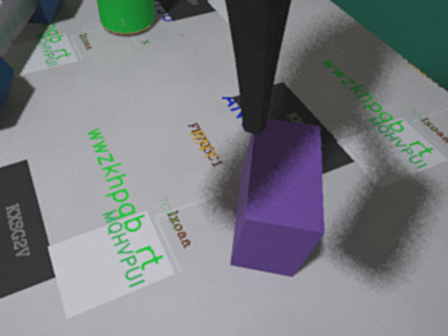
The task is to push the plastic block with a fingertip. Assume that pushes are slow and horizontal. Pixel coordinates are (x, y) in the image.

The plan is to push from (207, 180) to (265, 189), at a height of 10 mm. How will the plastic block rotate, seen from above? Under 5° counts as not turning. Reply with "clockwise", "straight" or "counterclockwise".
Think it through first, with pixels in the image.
In the image, it goes mostly right.
The center of mass is at (274, 197). Projected to the push's height, it's at (267, 212).
The push's line passes above the center of mass.
Pushing right, above the center of mass, turns it clockwise.
Answer: clockwise
